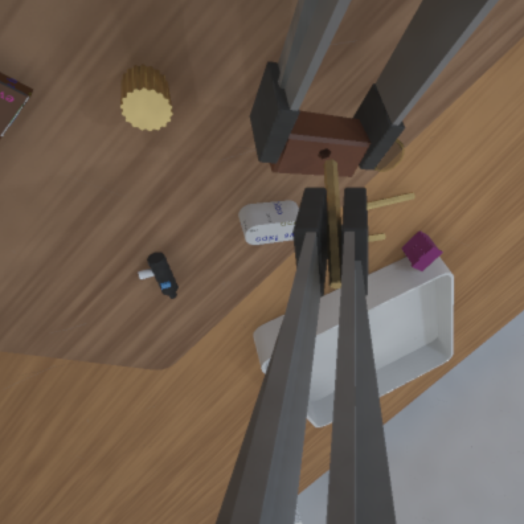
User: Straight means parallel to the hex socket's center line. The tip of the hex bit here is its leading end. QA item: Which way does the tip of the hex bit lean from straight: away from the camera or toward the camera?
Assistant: The tip leans 4° away from the camera.
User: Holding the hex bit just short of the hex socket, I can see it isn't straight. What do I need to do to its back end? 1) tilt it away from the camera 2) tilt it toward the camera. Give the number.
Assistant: 1
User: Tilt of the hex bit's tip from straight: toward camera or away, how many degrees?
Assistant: Away, 4°
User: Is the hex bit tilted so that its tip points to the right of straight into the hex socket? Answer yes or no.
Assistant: yes
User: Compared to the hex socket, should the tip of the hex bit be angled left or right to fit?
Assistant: Left.
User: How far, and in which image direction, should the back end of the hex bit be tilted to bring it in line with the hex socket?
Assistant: 13° to the right
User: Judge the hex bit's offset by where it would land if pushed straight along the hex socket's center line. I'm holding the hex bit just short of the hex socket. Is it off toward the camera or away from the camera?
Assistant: It's off toward the camera.
